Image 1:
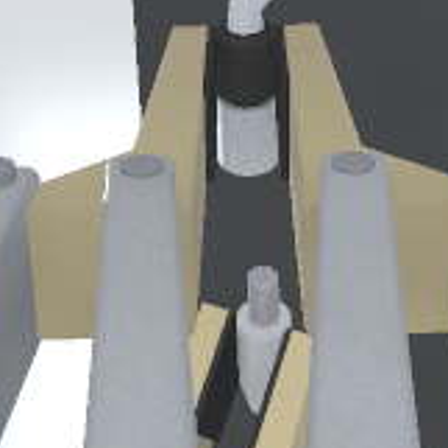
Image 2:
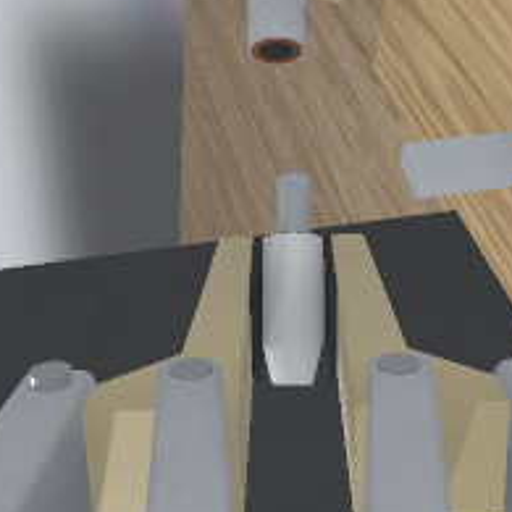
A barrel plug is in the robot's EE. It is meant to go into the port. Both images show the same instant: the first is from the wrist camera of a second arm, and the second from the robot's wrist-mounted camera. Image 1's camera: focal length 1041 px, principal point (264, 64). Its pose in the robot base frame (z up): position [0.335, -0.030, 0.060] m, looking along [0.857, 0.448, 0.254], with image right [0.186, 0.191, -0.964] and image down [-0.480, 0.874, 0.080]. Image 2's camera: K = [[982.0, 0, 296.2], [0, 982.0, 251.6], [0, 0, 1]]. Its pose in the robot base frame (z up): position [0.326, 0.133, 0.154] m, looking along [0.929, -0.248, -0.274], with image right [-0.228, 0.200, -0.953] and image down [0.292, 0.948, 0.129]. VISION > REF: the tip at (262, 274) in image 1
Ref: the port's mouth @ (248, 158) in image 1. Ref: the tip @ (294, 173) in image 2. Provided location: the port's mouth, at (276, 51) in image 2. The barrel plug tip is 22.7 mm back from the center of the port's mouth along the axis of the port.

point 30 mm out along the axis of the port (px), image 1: (252, 300)
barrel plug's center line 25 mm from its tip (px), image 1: (265, 370)
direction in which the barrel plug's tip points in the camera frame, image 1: [-0.02, -0.82, -0.57]
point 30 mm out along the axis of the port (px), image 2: (280, 218)
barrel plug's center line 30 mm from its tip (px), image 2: (292, 358)
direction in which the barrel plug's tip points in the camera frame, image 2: [0.01, -0.98, 0.21]
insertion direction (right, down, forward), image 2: [-0.03, -0.96, 0.29]
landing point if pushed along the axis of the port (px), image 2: (291, 48)
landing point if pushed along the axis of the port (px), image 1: (260, 164)
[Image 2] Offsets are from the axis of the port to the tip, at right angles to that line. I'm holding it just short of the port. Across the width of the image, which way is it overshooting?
To the right.
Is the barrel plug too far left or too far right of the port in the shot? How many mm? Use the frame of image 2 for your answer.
Right, 2.4 mm
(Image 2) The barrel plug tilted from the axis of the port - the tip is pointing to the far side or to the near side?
near side
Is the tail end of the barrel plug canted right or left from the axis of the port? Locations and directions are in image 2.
left
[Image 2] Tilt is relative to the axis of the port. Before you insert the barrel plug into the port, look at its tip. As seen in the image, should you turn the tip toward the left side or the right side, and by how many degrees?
The left side, 2.1 degrees
